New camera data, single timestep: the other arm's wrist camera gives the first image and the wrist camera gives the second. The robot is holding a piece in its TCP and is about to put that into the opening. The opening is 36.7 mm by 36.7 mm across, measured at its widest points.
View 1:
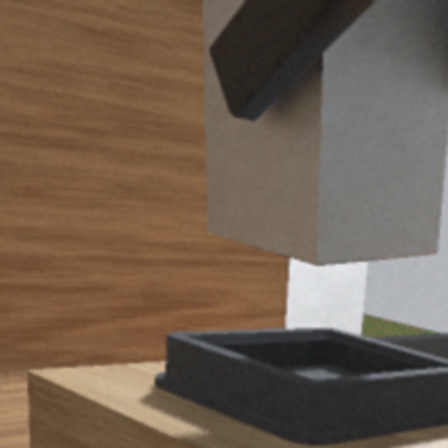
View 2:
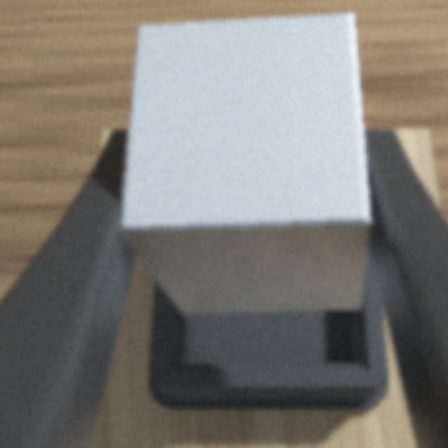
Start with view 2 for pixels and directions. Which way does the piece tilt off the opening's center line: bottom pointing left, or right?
right
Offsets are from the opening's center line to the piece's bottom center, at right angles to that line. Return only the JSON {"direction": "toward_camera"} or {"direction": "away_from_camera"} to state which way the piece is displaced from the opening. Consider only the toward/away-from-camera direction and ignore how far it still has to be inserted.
{"direction": "away_from_camera"}
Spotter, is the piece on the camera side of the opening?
No
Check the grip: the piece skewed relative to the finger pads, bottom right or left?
right
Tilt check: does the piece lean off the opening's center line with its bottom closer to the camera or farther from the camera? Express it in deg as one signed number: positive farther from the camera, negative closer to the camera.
3
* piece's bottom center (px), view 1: x=324, y=244
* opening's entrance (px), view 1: x=323, y=351
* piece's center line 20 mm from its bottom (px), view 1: x=328, y=139
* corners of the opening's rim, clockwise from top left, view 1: x=196, y=336, x=329, y=331, x=445, y=364, x=315, y=376
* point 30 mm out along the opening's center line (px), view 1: x=334, y=201
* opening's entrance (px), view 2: x=268, y=274
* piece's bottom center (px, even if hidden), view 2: x=270, y=227
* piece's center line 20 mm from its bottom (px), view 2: x=260, y=188
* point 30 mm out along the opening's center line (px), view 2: x=271, y=220
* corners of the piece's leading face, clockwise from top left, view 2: x=192, y=156, x=347, y=149, x=357, y=307, x=186, y=311
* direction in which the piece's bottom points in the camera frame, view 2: [0.10, 0.49, 0.87]
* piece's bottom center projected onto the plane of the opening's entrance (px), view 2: x=268, y=264
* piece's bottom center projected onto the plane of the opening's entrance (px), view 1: x=316, y=348
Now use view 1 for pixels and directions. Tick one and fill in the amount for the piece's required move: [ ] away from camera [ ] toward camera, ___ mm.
Toward camera, 1.6 mm
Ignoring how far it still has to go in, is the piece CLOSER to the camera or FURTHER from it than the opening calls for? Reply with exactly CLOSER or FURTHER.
FURTHER
